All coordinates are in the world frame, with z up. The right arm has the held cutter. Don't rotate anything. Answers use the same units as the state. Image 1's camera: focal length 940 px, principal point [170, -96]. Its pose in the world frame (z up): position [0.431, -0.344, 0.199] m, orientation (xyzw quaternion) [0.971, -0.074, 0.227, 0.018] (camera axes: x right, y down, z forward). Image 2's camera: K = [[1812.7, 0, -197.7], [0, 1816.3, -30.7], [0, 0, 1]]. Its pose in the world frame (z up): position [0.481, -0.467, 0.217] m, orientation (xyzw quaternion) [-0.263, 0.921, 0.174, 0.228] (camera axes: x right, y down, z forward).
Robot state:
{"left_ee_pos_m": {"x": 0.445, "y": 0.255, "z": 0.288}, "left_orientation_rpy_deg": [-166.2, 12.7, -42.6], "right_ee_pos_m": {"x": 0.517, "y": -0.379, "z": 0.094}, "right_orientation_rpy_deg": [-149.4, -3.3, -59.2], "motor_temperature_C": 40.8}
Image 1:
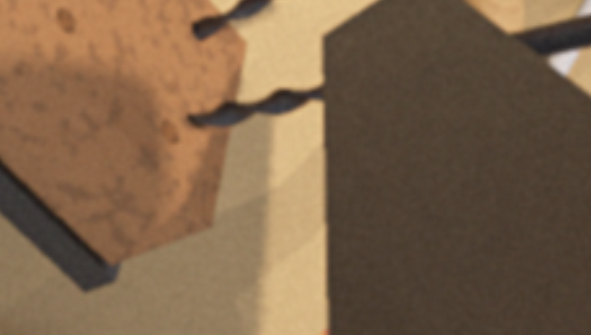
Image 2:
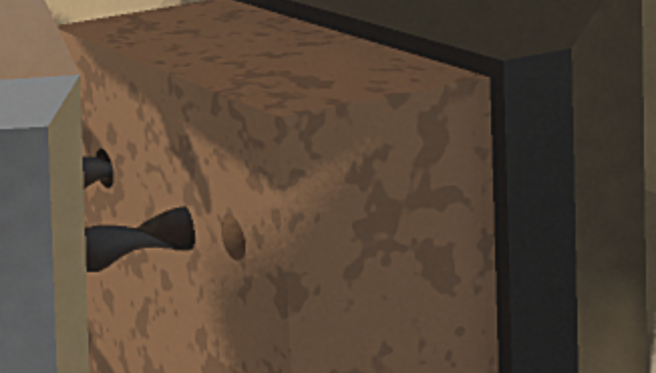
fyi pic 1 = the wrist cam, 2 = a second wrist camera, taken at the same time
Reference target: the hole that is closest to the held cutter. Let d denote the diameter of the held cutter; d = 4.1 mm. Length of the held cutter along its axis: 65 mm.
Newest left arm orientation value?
[-166.2, 12.7, -42.6]
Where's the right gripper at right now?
{"x": 0.517, "y": -0.379, "z": 0.094}
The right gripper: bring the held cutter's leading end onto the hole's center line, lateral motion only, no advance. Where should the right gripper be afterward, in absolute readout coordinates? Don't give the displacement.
{"x": 0.515, "y": -0.379, "z": 0.095}
